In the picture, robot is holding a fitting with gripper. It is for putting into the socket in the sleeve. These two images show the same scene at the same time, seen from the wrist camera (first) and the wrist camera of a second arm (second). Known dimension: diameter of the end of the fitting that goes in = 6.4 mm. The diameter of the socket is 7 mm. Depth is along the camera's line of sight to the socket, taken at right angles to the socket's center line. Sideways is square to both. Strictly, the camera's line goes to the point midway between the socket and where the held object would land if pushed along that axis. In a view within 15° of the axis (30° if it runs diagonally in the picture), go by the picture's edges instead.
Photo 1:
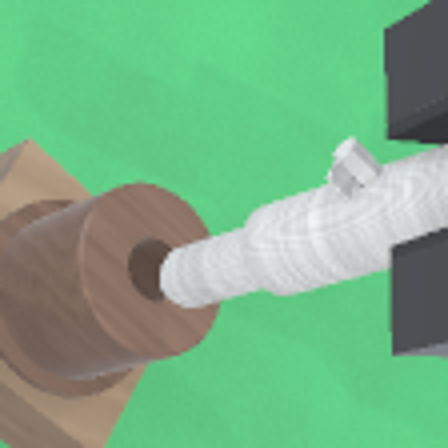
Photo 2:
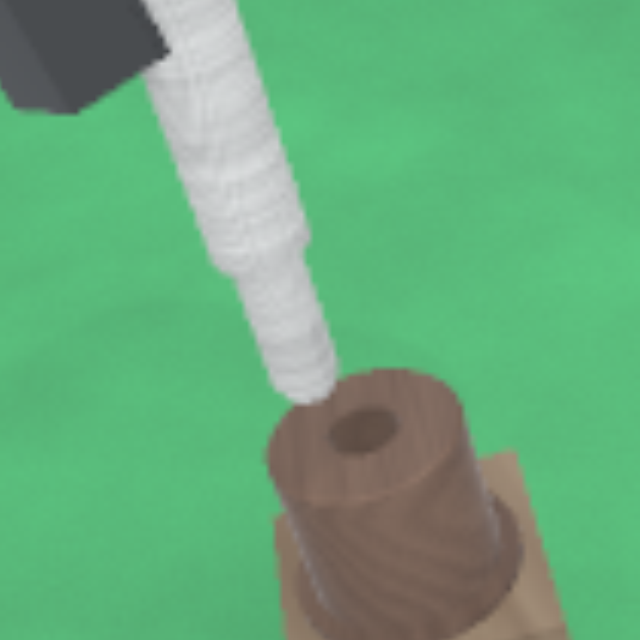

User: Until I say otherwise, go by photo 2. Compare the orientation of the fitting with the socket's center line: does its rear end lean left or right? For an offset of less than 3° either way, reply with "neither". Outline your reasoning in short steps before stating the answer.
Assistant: Tip at (310, 387)
30 mm back along its center line: (215, 116)
If it were straight, that would be at (210, 114)
The difference has a component of 4.2 px right
At about 12.33 px/mm, that's 4.2 / 12.33 = 0.3 mm
Its rear end leans asin(0.3 / 30) = 1° that way, so its tip points left
So: neither
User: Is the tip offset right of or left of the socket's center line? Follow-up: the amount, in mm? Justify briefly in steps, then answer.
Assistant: Tip at (310, 387), socket at (363, 430)
Gap along the axis ≈ 6.6 mm
Pushed straight in, it lands at (329, 439)
Its miss has a component of 34.3 px left
Scale that way ≈ 10.64 px/mm
Offset = 34.3 / 10.64 = 3.2 mm
So: Left, 3.2 mm
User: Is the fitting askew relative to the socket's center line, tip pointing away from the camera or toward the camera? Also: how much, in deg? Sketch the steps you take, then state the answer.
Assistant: If it were straight, the fitting would be seen about 53° from end-on
It's seen about 52° from end-on
Its rear end leans 53 - 52 = 1° toward the camera, so its tip points away from the camera
So: Away, 1°
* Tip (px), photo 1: (176, 281)
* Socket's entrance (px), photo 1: (154, 270)
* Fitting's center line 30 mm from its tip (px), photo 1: (371, 222)
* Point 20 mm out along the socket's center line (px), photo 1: (268, 232)
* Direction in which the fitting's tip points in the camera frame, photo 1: [-0.66, 0.02, 0.75]
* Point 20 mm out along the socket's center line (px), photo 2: (304, 264)
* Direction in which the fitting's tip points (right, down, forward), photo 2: [0.17, 0.77, 0.62]
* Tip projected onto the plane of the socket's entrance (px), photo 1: (141, 292)
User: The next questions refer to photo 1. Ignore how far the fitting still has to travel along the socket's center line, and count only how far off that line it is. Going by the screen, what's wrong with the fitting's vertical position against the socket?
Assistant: It's low
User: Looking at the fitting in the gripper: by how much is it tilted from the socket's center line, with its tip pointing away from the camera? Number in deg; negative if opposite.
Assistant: -1
